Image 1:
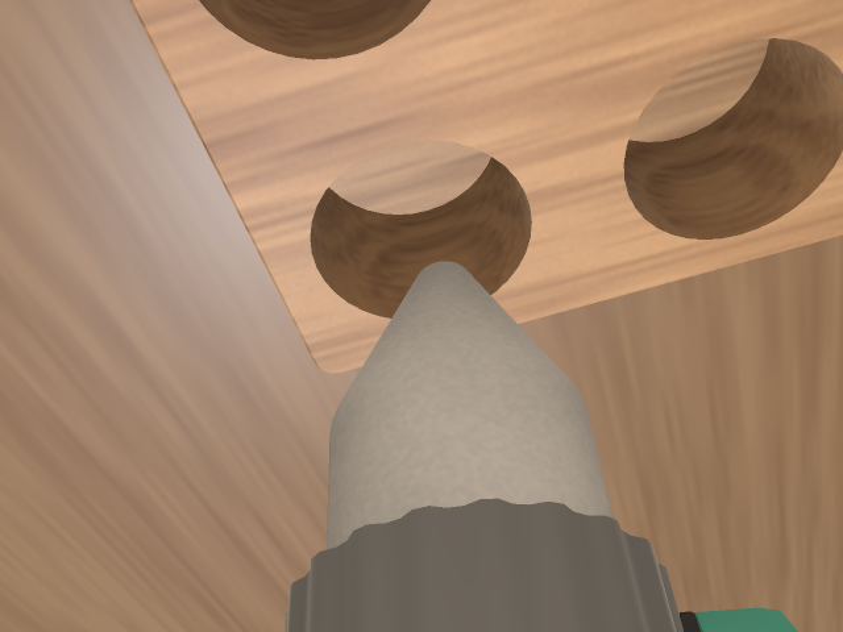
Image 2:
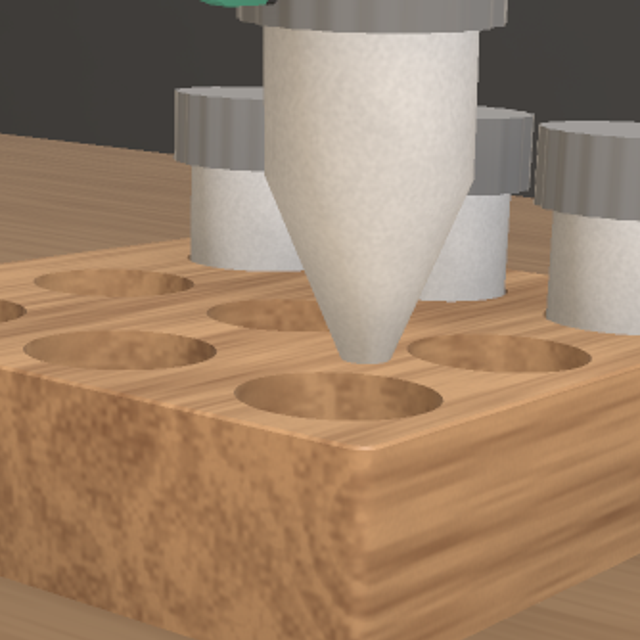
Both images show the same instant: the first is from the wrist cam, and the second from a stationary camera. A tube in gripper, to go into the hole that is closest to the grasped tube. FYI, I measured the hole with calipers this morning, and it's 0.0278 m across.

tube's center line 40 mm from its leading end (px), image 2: [371, 46]
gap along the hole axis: 5.5 mm
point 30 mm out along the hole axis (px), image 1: [454, 416]
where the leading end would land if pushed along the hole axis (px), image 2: [364, 397]
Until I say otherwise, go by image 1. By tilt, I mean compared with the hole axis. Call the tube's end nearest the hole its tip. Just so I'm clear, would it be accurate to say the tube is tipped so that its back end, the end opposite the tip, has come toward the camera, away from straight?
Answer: No
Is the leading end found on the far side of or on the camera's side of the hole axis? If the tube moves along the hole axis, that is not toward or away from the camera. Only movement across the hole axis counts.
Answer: far side
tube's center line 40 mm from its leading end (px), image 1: [473, 575]
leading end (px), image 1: [443, 281]
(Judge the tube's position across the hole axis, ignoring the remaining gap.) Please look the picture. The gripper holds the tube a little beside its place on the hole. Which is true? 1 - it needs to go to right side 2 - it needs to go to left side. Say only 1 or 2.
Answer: 2
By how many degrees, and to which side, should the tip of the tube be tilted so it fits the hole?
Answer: 3.6° to the left
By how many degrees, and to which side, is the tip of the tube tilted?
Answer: 3.6° to the right
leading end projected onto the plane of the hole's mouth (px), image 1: [437, 254]
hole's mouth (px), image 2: [338, 395]
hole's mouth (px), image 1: [422, 237]
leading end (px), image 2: [365, 357]
